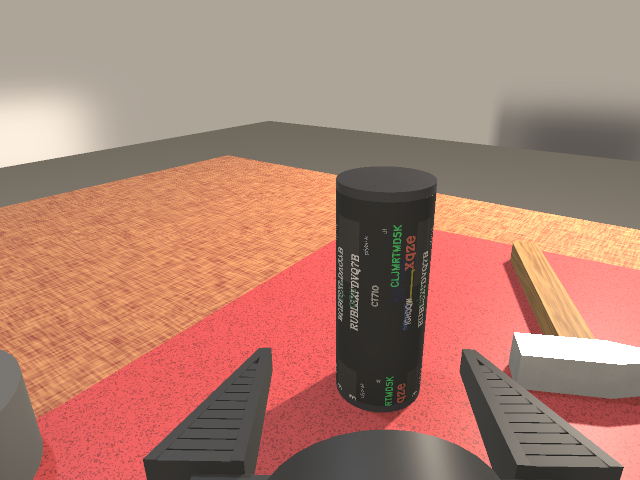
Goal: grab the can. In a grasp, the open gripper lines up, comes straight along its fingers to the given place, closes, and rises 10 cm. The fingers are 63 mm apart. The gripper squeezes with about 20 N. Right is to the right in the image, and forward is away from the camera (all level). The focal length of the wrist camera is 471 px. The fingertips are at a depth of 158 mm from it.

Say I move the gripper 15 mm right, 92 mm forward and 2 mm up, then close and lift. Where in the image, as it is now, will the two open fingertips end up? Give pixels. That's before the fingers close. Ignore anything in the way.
(317, 246) and (439, 246)

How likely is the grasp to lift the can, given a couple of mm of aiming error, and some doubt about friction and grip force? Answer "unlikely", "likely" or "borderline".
unlikely
